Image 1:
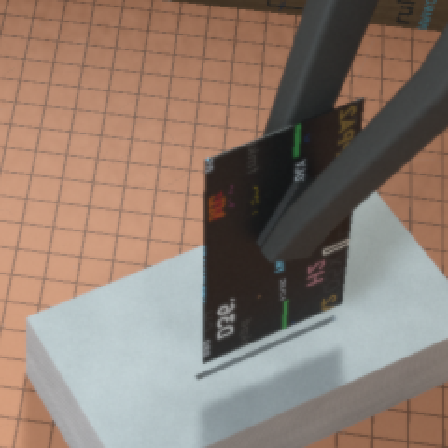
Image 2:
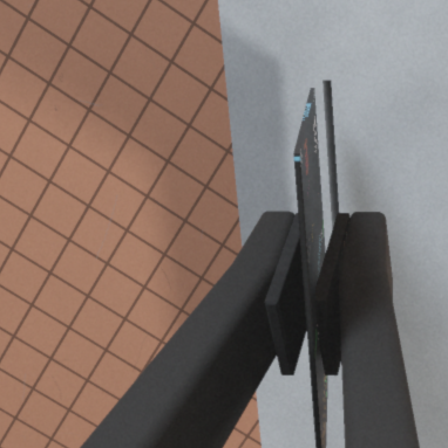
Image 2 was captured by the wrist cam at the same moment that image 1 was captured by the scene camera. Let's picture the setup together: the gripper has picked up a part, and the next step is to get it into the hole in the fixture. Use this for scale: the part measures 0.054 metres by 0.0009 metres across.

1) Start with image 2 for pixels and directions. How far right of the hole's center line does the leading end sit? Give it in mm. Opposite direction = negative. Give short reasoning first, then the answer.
Leading end at (320, 204), hole at (334, 194)
Gap along the axis ≈ 10.1 mm
Pushed straight in, it lands at (329, 194)
Its miss has a component of 4.8 px left
Scale that way ≈ 4.06 px/mm
Offset = 4.8 / 4.06 = 1.2 mm
So: -1.2
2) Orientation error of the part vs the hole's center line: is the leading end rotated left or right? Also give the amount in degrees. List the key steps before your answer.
Leading end at (320, 204)
50 mm back along its center line: (315, 265)
If it were straight, that would be at (262, 267)
The difference has a component of 52.4 px right
At about 5.41 px/mm, that's 52.4 / 5.41 = 9.7 mm
Its back end leans asin(9.7 / 50) = 11° that way, so its leading end points left
So: left, 11 degrees
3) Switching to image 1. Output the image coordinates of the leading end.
(273, 333)
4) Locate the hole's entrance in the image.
(267, 347)
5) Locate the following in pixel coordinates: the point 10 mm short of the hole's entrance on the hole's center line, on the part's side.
(271, 330)
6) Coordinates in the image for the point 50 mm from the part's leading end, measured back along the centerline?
(280, 220)
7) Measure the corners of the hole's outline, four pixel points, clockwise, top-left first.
(195, 375), (333, 315), (336, 319), (198, 379)
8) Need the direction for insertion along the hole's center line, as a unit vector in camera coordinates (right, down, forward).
[0.00, 0.55, 0.83]
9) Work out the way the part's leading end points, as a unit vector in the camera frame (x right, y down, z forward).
[0.08, 0.69, 0.72]
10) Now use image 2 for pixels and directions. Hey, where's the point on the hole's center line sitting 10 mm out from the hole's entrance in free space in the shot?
(325, 204)
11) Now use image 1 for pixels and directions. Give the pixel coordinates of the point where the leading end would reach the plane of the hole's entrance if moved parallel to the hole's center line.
(268, 349)
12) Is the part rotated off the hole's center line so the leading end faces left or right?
right
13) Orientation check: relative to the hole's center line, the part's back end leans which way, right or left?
left
